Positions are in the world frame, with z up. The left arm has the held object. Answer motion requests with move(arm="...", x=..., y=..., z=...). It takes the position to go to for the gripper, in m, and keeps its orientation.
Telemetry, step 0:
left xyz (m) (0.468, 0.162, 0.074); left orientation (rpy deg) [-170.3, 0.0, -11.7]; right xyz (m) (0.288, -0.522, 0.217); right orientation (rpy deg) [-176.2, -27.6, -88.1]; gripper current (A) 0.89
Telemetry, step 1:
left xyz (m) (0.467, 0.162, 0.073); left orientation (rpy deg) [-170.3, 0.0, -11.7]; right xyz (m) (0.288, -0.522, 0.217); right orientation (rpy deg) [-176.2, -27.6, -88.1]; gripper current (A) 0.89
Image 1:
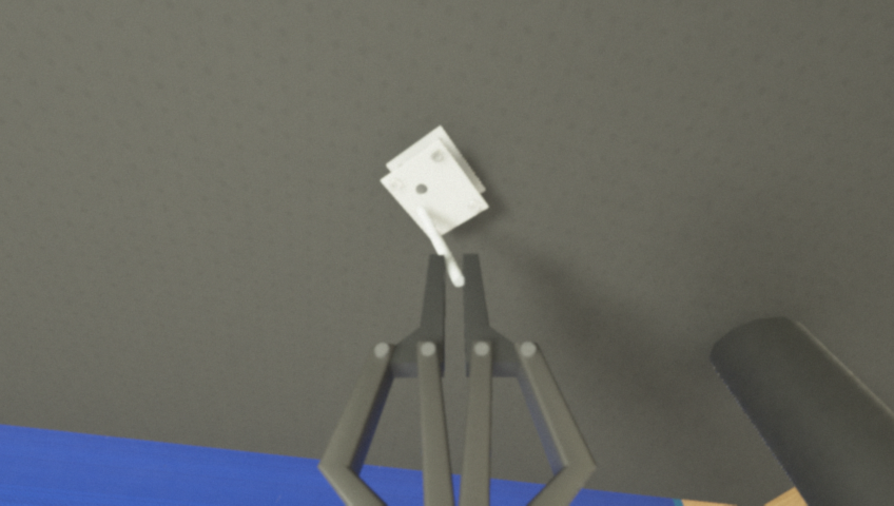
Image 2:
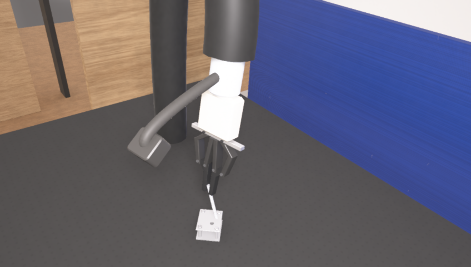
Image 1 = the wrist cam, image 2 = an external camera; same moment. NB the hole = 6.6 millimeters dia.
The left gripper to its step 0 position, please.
move(arm="left", x=0.468, y=0.162, z=0.074)
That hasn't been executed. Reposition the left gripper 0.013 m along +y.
move(arm="left", x=0.467, y=0.175, z=0.073)
